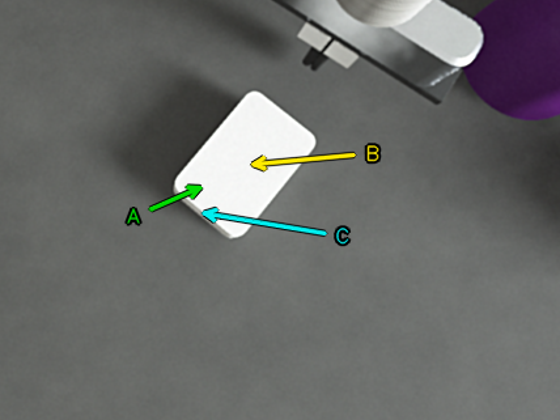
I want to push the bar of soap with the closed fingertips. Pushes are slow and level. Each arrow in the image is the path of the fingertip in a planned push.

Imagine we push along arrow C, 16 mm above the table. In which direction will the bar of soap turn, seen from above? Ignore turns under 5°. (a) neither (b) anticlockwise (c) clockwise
c
